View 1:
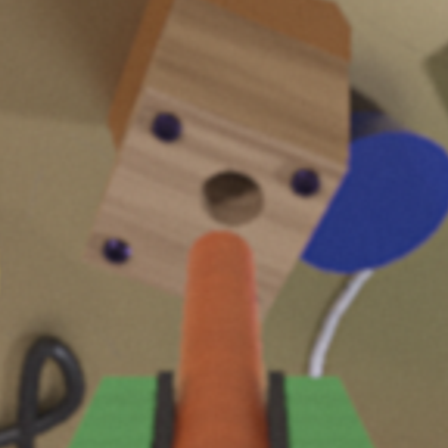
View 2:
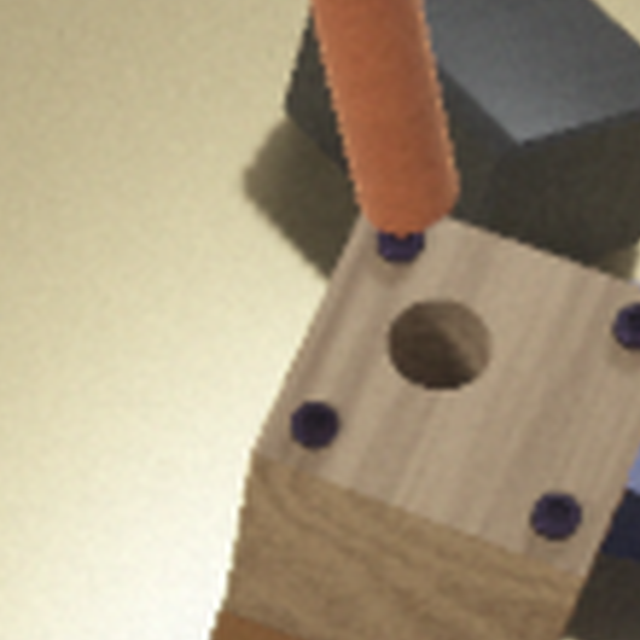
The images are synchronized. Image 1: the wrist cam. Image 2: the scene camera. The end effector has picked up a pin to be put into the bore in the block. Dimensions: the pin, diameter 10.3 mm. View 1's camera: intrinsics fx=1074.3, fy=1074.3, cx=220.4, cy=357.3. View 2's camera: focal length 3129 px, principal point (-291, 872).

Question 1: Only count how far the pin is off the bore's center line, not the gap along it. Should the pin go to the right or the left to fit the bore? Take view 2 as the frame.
It should go to the right.
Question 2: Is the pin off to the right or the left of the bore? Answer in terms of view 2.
It's off to the left.
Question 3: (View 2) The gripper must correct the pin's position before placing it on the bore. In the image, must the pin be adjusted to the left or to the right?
To the right
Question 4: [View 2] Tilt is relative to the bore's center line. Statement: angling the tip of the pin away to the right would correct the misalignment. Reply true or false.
false
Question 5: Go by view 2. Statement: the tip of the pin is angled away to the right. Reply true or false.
true
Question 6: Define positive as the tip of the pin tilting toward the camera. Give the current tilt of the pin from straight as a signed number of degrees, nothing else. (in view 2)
2
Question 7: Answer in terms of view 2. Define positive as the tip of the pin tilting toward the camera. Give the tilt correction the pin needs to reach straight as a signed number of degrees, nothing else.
-2
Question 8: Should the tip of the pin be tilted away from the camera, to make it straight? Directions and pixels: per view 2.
Yes
